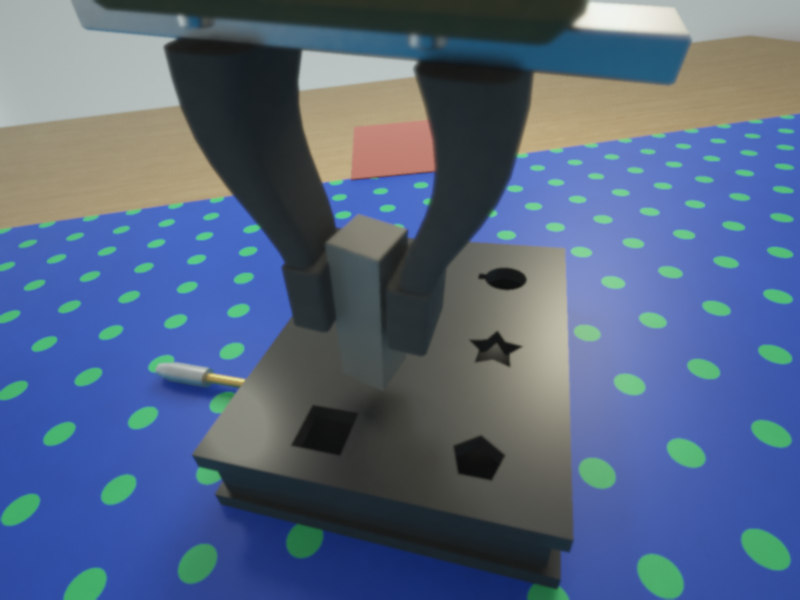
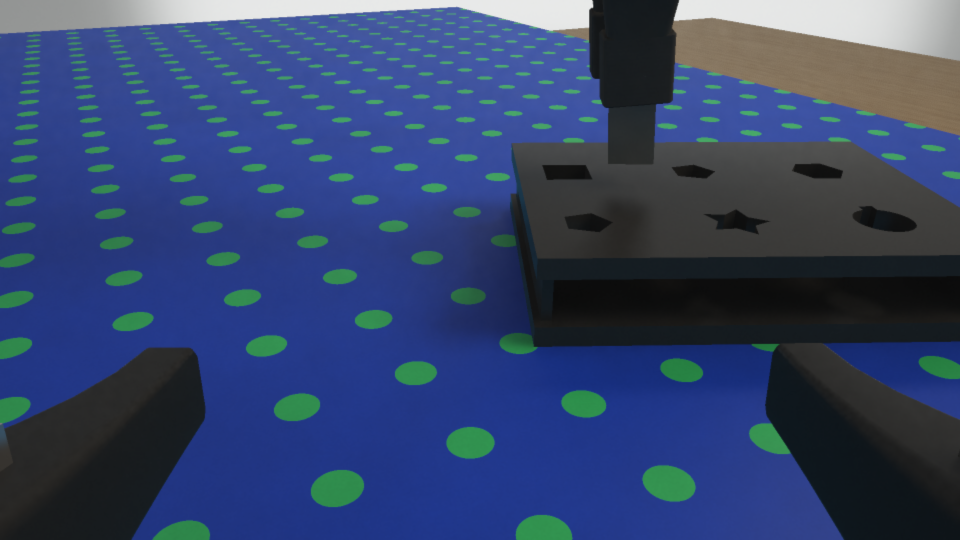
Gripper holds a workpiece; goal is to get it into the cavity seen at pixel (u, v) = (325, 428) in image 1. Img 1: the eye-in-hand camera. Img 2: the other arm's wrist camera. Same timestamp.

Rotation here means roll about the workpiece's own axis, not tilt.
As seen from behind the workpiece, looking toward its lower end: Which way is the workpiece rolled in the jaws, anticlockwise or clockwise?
clockwise
